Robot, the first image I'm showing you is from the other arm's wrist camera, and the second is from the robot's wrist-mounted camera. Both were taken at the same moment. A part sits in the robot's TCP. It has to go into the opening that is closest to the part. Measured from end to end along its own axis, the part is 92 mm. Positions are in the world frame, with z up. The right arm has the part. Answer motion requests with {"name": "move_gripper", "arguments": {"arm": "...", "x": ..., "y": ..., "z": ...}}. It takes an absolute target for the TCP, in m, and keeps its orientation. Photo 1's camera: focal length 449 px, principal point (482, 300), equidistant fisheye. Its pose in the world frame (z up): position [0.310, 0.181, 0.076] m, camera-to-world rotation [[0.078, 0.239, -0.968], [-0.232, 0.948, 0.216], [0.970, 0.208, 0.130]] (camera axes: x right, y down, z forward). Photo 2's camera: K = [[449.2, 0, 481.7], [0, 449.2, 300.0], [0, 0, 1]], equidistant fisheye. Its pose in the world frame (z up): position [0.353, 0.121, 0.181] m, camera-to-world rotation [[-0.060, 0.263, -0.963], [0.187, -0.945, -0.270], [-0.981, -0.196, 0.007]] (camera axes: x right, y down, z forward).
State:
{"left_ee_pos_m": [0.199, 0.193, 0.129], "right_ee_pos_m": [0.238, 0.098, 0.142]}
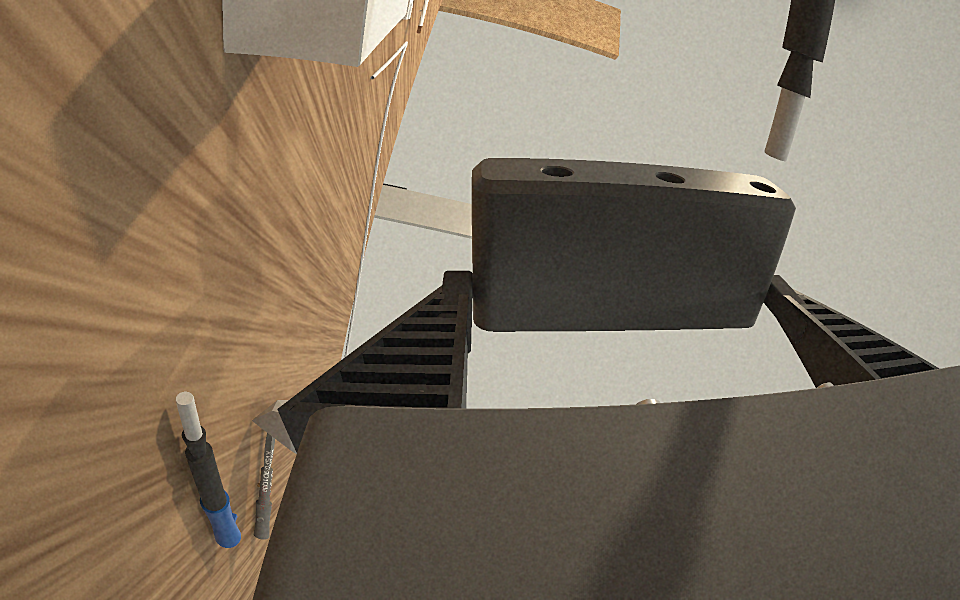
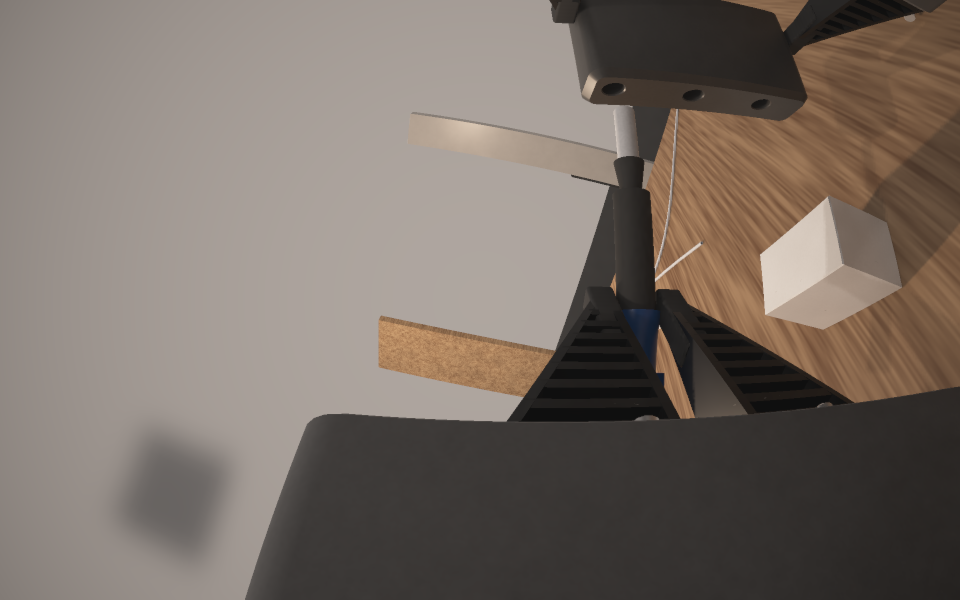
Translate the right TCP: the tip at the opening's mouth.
{"name": "move_gripper", "arguments": {"arm": "right", "x": 0.232, "y": 0.105, "z": 0.145}}

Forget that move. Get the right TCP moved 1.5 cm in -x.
{"name": "move_gripper", "arguments": {"arm": "right", "x": 0.223, "y": 0.098, "z": 0.142}}
